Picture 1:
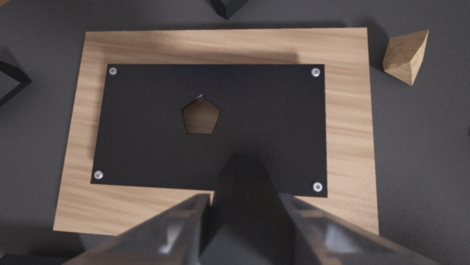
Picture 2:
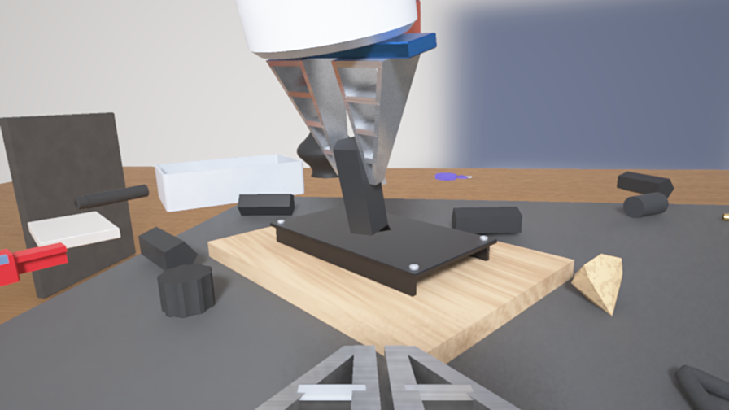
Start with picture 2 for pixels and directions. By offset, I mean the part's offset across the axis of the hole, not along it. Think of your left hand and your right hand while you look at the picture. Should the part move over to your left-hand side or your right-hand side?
It should move over to the right-hand side.

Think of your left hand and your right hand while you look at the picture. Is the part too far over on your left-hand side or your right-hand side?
It's too far over on the left-hand side.

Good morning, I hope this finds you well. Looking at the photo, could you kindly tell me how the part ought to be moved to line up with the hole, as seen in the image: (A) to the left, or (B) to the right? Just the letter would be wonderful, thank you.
B

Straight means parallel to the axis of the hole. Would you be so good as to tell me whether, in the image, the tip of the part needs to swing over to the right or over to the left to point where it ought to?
It needs to swing 7.9° over to the left.

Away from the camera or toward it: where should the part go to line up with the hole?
Away from it

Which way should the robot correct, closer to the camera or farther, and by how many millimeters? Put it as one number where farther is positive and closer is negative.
+40 mm

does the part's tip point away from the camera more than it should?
yes

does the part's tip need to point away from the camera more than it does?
no

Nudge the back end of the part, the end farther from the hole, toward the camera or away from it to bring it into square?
Away from it

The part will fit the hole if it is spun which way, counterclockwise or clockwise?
clockwise

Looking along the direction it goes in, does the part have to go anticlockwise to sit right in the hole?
No

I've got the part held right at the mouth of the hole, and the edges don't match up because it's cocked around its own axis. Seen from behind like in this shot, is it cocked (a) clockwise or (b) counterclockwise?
b
